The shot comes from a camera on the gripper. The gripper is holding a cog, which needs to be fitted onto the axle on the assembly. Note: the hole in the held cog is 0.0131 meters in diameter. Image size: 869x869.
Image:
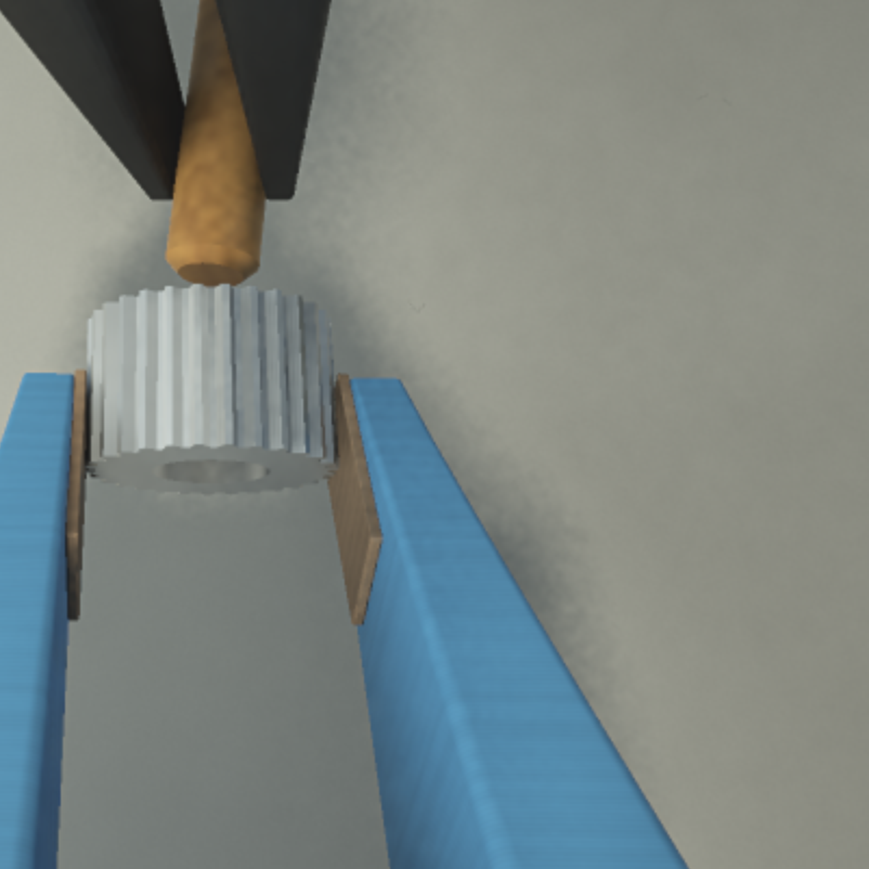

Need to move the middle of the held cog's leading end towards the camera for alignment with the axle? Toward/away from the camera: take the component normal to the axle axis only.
No

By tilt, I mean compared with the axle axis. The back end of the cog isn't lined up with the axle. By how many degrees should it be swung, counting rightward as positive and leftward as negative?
-7.0°

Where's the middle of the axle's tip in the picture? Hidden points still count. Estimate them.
(210, 275)

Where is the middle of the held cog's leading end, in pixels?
(208, 325)

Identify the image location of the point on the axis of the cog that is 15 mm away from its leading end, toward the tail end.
(210, 454)

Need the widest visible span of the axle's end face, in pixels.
66 px

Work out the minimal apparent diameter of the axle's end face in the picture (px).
24 px

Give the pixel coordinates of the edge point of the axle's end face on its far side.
(209, 287)

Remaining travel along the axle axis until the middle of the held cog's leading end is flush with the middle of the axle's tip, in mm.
8.3 mm

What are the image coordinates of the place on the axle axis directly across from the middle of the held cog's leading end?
(203, 339)

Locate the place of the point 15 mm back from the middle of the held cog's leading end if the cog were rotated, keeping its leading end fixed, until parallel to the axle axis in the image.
(193, 453)

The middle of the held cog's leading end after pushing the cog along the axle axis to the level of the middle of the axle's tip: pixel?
(216, 259)
